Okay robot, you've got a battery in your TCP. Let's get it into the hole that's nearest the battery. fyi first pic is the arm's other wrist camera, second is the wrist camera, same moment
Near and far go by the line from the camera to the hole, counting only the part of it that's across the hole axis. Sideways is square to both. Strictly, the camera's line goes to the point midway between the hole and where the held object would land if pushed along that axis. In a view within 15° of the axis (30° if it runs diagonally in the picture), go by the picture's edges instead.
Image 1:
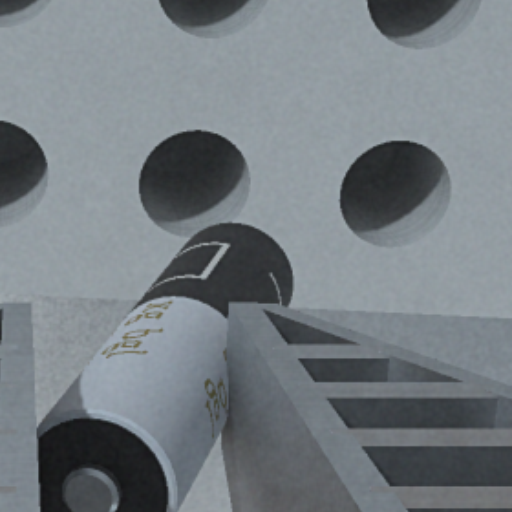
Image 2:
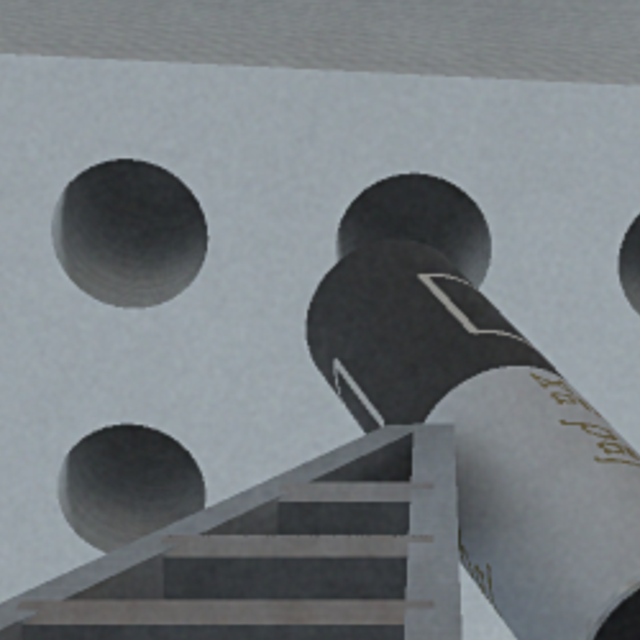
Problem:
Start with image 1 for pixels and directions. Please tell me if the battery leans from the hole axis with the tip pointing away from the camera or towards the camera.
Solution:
Away

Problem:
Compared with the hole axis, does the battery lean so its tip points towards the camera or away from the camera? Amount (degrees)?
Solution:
Away, 8 degrees

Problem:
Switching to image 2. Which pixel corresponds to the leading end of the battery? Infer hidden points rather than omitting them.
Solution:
(386, 318)

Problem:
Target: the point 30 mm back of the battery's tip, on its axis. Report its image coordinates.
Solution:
(566, 530)

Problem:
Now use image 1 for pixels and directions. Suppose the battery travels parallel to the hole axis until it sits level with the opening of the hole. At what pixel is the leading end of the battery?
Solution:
(208, 209)

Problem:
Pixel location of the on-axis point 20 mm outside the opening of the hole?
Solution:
(217, 249)

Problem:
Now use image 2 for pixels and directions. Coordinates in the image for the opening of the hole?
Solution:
(413, 248)

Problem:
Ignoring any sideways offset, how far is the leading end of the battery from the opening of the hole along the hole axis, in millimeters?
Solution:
21 mm

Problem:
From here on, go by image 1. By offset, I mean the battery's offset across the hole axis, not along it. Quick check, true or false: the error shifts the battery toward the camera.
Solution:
False

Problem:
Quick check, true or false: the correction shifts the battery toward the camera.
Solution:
True

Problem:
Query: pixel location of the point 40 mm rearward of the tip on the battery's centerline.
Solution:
(111, 463)

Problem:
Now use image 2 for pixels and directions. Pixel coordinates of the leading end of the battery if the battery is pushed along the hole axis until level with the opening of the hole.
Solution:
(392, 214)

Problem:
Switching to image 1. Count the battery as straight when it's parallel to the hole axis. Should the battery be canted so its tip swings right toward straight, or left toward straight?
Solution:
Left

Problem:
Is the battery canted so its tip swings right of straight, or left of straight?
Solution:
Right

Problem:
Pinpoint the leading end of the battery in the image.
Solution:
(234, 279)

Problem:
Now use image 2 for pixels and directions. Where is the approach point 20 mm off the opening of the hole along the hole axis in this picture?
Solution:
(410, 353)

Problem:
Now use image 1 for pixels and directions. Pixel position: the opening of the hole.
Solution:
(194, 184)

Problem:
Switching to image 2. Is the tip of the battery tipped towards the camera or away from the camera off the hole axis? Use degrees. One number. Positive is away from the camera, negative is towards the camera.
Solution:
0
